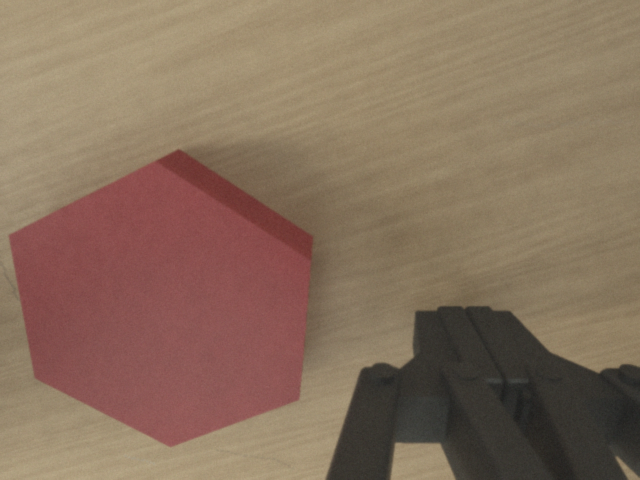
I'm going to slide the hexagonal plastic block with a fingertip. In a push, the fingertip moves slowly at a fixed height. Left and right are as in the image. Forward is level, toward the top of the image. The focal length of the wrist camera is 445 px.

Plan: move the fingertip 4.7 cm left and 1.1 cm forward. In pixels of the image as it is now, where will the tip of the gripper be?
(266, 287)

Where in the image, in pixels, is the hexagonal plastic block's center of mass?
(174, 307)

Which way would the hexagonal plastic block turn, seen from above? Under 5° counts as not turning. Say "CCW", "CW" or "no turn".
CCW

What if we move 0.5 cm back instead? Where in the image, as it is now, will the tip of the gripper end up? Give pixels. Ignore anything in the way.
(458, 348)
